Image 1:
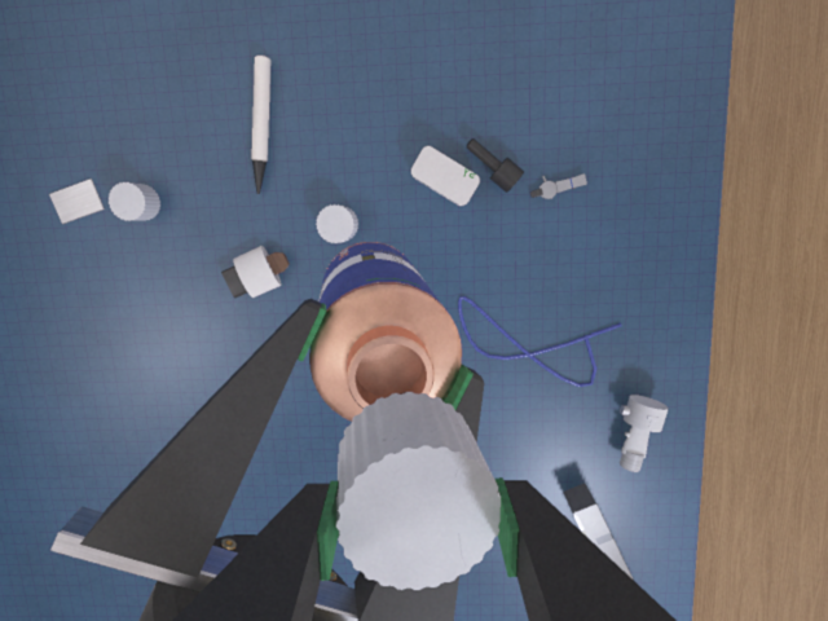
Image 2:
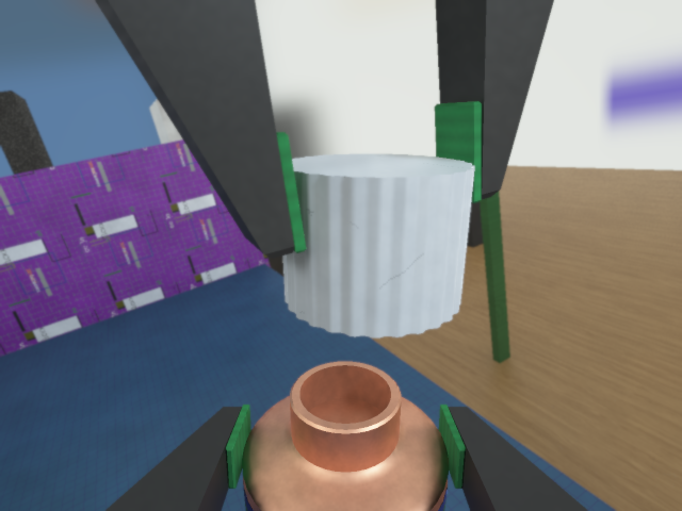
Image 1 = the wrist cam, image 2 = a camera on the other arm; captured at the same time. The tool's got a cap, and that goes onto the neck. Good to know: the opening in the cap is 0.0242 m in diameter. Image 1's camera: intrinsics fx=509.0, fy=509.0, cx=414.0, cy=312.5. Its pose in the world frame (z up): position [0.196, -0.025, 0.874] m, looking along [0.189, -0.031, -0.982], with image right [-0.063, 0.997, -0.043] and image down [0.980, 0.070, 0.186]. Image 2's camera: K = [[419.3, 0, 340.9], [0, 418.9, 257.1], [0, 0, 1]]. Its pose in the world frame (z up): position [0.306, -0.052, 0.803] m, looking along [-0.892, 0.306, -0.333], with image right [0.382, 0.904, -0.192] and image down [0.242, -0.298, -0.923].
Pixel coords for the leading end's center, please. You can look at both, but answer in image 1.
[406, 454]
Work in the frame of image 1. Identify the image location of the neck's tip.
[391, 378]
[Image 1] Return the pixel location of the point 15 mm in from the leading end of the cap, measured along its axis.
[416, 497]
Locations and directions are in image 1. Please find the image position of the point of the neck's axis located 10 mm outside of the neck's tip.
[395, 394]
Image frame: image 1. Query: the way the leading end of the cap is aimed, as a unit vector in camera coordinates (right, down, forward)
[-0.13, -0.26, 0.96]
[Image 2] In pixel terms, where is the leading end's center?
[371, 294]
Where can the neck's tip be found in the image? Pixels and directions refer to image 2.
[345, 391]
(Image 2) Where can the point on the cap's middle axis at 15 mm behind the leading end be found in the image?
[373, 206]
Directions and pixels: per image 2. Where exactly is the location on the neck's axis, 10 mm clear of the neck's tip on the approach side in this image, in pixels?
[345, 348]
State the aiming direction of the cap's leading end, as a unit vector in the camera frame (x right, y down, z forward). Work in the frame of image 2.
[0.00, 0.94, 0.33]
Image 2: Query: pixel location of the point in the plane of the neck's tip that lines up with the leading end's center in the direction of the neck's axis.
[368, 412]
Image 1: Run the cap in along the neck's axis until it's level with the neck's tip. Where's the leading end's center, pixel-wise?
[395, 404]
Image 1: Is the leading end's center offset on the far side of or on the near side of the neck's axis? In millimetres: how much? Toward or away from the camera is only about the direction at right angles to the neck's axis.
7.6 mm to the far side
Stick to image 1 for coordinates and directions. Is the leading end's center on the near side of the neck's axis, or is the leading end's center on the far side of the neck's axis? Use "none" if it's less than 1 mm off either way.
Far side
